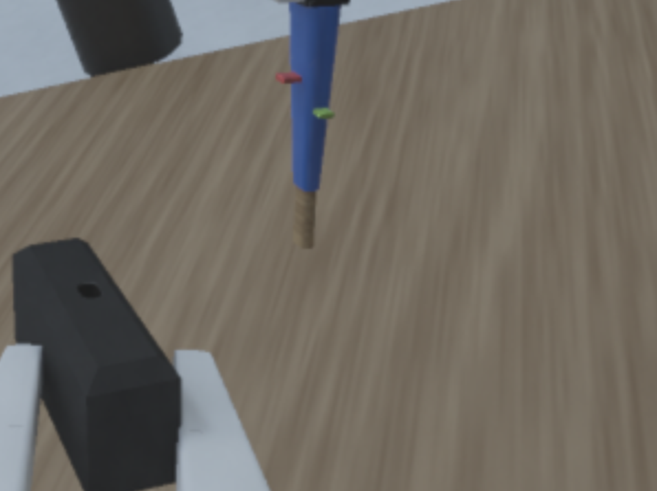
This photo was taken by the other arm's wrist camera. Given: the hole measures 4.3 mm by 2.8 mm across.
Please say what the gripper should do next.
Shift the held part 29.4 mm left and 14.7 mm to the near side. Then guide it straight in.
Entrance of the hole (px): [89, 289]
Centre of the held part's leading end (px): [303, 243]
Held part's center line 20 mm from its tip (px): [309, 110]
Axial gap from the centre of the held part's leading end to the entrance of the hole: 0.2 mm
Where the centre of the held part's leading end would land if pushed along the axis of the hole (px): [303, 244]
